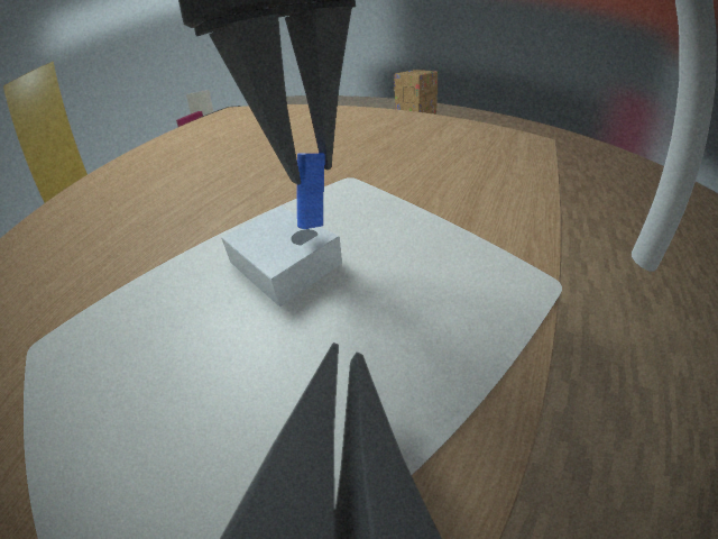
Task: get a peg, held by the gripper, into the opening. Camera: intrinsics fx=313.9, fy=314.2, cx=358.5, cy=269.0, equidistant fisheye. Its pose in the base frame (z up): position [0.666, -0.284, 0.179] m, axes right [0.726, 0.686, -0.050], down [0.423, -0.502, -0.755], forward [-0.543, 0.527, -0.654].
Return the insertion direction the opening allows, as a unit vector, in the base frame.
[0.00, 0.00, -1.00]

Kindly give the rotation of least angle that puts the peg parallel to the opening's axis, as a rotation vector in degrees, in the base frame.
[18, 9, 0]

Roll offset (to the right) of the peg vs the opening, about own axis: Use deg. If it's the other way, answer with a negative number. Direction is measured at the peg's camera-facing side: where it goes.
-3.6

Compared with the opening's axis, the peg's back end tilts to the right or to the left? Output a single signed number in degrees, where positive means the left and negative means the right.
-9.2

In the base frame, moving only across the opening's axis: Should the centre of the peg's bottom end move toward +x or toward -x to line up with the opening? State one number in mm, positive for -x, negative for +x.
10.4

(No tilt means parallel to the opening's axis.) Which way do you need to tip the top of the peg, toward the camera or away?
toward

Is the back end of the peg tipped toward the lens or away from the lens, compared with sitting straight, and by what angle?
Away from the lens, 17.7°

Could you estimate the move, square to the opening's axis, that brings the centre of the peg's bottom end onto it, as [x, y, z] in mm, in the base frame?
[-10.4, -0.5, 0.0]

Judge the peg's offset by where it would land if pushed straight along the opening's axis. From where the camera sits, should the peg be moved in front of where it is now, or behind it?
behind

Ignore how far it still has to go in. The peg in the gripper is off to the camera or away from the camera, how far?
To the camera, 8.4 mm.

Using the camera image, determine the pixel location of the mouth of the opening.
[304, 237]

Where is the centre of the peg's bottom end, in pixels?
[310, 226]

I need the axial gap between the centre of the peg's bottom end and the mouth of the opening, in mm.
14.6 mm

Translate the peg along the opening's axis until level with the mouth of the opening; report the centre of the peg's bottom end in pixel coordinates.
[312, 241]

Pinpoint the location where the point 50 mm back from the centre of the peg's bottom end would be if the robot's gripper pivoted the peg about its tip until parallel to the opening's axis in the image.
[301, 169]
